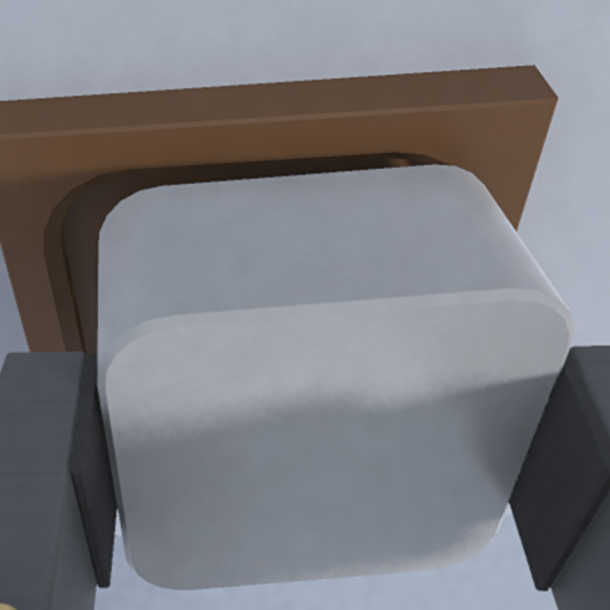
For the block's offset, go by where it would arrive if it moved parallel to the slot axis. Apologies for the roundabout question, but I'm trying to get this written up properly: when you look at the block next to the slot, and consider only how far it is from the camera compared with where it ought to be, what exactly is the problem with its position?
It's too close to the camera

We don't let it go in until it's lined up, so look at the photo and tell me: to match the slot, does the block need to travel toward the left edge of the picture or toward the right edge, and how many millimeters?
Toward the left edge, 4 mm

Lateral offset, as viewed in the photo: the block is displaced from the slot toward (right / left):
Right

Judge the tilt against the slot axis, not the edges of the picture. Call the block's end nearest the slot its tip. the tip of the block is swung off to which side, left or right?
left

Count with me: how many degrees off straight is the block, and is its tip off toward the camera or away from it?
3 degrees, away from the camera.

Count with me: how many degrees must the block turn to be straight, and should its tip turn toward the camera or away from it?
3 degrees, toward the camera.
